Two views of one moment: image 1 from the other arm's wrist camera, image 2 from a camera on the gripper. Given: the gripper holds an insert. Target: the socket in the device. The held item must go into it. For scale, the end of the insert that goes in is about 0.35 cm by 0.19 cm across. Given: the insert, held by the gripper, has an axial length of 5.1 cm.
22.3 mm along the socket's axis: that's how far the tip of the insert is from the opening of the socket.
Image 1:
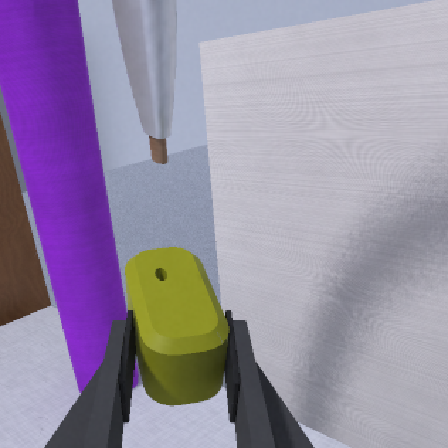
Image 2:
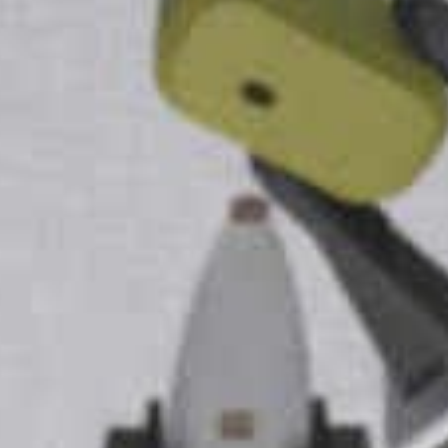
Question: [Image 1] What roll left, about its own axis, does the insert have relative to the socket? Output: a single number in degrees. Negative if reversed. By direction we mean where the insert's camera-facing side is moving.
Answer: -30
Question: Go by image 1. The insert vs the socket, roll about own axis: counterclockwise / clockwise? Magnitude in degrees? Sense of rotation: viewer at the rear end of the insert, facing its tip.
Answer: Counterclockwise, 30°
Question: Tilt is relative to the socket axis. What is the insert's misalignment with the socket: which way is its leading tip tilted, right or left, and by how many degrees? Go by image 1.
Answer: Right, 5 degrees
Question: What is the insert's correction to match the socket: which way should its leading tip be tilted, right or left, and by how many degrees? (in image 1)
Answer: Left, 5 degrees
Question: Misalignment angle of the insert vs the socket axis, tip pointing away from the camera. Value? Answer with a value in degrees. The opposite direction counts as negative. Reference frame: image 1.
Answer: 1
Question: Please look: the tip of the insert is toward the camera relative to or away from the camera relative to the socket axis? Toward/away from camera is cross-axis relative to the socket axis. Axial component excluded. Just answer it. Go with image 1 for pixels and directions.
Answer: Away
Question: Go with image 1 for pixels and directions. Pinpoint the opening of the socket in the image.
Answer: (161, 274)
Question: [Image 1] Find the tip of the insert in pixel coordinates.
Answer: (159, 160)
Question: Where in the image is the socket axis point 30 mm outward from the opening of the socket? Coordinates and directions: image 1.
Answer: (159, 114)
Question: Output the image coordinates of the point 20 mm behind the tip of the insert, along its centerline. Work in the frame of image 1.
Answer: (145, 18)
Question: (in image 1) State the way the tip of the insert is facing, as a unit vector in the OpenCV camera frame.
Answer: [0.07, 0.68, 0.73]
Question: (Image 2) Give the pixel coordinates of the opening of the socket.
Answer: (257, 94)
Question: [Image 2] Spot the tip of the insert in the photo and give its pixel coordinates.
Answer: (250, 203)
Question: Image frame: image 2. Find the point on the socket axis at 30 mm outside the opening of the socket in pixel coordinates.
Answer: (261, 260)
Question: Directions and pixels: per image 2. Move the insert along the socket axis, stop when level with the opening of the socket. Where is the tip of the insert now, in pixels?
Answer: (248, 87)
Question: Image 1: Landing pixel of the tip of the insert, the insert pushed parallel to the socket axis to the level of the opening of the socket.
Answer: (161, 270)
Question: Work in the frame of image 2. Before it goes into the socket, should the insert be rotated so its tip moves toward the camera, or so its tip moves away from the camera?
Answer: It should be rotated so its tip moves away from the camera.
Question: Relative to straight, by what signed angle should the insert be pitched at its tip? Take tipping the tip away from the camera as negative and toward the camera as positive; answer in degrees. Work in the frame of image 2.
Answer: -5°
